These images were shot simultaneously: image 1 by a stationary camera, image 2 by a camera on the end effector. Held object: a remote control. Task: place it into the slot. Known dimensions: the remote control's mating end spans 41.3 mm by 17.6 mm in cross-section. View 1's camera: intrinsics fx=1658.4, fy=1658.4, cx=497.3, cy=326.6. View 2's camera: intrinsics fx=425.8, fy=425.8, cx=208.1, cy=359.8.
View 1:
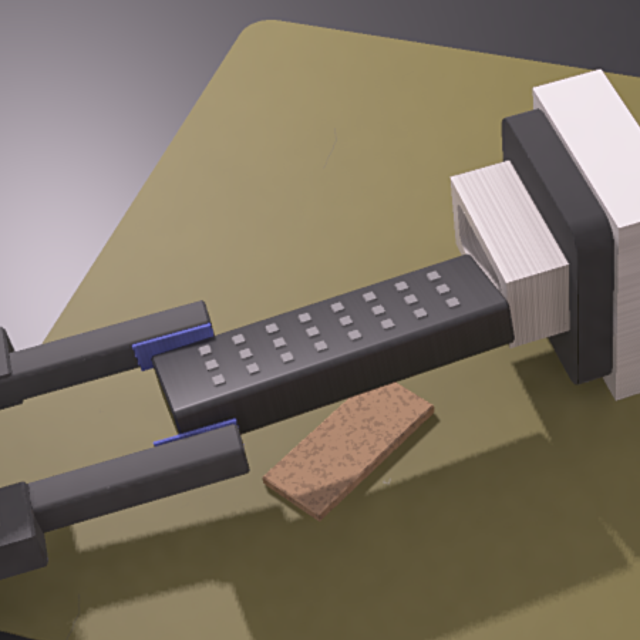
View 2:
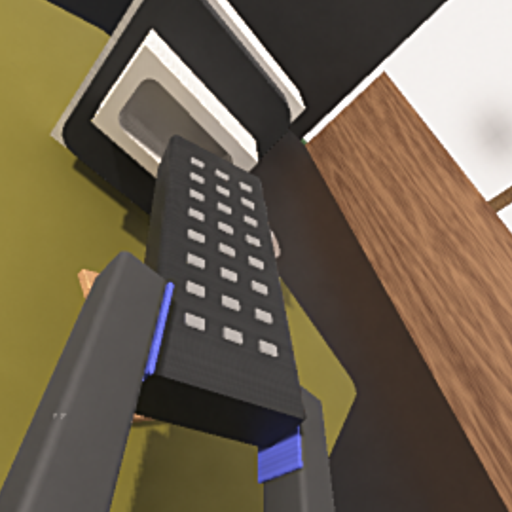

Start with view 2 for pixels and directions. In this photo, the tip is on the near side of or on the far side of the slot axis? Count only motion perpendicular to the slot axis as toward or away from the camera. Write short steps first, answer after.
View 2: tip at (210, 175), slot at (177, 142)
View 1: tip at (492, 296), slot at (479, 262)
Let g be the gap along the axis, d the offset away from view 2's camera, and s the offset to the right in view 2
s ≈ 14.4 mm
In view 2 it looks 9.1 mm out along the axis: 0.36 g + 0.93 d - 0.1 s = 9.1
In view 1 it looks -0.7 mm out along the axis: 0.98 g + 0.04 d - 0.2 s = -0.7
Solving: g = 1.8 mm, d = 10.6 mm
Answer: Far side

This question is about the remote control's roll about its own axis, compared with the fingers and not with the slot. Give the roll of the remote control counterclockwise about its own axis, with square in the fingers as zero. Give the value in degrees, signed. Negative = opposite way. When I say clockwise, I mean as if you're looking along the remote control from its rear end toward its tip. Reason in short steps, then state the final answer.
Across its tip, its midline runs from (166, 153) to (250, 196)
Square in the fingers, that would run from (173, 141) to (242, 205)
So it's rolled about 16° counterclockwise
Answer: 16

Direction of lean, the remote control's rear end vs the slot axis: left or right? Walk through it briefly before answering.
Tip at (210, 175)
50 mm back along its center line: (211, 244)
If it were straight, that would be at (208, 241)
The difference has a component of 4.3 px right
At about 2.95 px/mm, that's 4.3 / 2.95 = 1.5 mm
Its rear end leans asin(1.5 / 50) = 2° that way, so its tip points left
Answer: Right

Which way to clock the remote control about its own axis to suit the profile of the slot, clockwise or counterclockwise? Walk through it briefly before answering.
Across its tip, its midline runs from (166, 153) to (250, 196)
Matched to the slot, that would run from (173, 141) to (242, 205)
So it's rolled about 16° counterclockwise
Answer: Clockwise

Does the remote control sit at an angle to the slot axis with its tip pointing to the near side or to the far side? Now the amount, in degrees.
1 degree to the near side

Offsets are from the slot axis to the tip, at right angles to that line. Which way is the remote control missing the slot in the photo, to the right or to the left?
It's missing it to the right.
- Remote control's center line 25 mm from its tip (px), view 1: (426, 318)
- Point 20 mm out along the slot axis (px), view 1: (427, 277)
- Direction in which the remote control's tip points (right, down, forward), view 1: [0.92, -0.31, 0.23]
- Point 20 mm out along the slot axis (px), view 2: (173, 164)
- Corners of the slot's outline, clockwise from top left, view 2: (148, 71), (238, 162), (201, 200), (112, 121)
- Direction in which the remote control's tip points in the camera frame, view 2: [-0.01, -0.75, 0.66]
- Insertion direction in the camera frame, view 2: [0.02, -0.74, 0.67]
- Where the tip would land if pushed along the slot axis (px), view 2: (210, 173)
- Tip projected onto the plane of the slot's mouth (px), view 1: (497, 295)

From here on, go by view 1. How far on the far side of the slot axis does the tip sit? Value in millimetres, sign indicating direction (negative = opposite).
-12.1

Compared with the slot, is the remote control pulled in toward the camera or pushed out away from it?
Pulled in
